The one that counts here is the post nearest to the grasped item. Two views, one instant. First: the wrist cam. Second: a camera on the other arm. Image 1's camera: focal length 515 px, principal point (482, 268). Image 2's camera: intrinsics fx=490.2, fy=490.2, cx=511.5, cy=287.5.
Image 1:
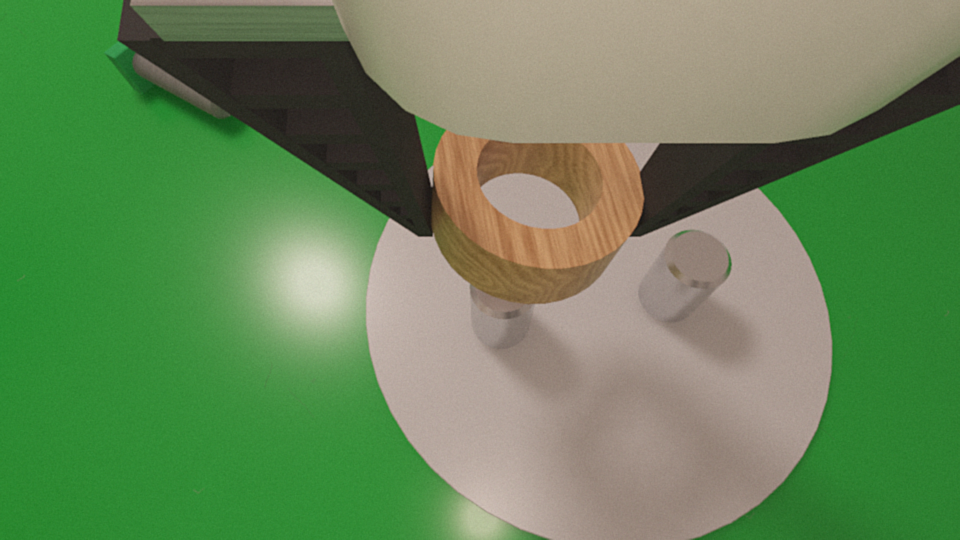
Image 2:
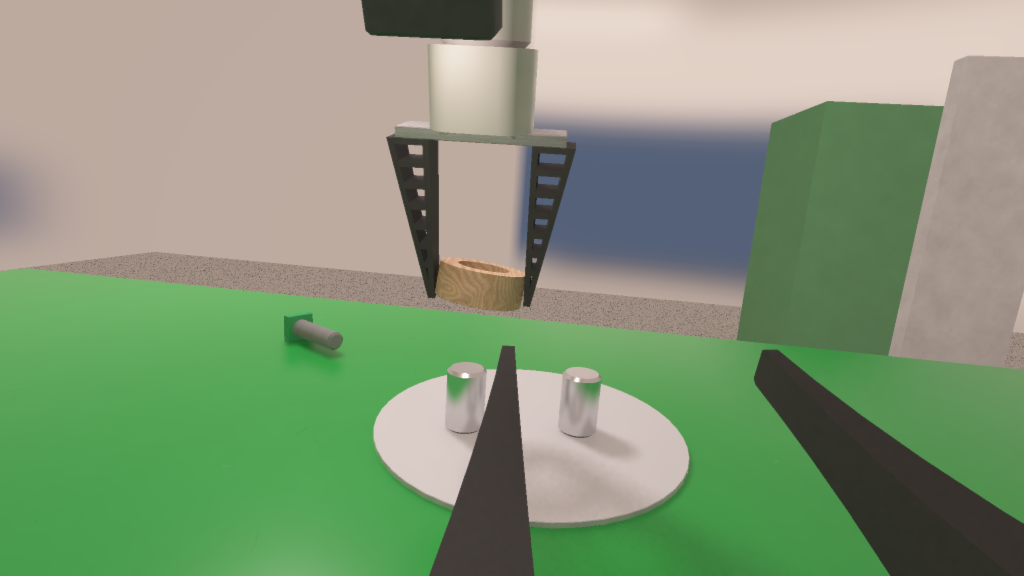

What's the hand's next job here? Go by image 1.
Swing the grasped item's top 7° left and 3° toward the camera, pivoting on its lower end. Move the grasped item 4.0 mm left. Then push it straight on.
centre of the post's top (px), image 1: (504, 284)
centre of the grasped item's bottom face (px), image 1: (524, 218)
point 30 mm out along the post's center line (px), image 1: (507, 245)
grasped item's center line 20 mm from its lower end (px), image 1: (540, 174)
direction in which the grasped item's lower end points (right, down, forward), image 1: [-0.12, 0.46, 0.88]
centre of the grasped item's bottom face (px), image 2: (478, 299)
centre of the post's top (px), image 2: (467, 367)
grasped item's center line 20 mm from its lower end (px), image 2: (483, 267)
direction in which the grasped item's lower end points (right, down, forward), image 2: [-0.19, 0.97, 0.16]
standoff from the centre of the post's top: 44.4 mm
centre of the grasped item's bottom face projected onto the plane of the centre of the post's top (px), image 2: (474, 368)
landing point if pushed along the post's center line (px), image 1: (515, 283)
